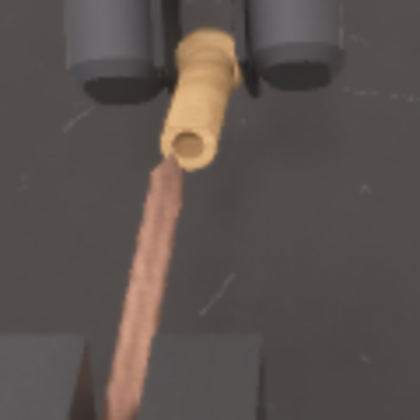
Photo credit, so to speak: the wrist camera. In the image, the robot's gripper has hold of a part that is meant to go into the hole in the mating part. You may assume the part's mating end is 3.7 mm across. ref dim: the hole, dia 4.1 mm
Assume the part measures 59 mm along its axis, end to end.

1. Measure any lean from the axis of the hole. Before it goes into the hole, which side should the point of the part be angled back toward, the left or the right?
It should be angled back toward the right.
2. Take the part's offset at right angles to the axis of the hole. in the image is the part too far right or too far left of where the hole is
too far left
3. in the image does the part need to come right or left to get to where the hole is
right
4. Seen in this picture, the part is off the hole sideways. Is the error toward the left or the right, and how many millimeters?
Toward the left, 1.5 mm
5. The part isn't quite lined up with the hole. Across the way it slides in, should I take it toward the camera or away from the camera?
away
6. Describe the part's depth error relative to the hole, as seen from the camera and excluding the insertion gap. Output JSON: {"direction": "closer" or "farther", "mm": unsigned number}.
{"direction": "closer", "mm": 4.4}
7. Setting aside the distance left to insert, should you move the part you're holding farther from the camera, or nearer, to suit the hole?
Farther
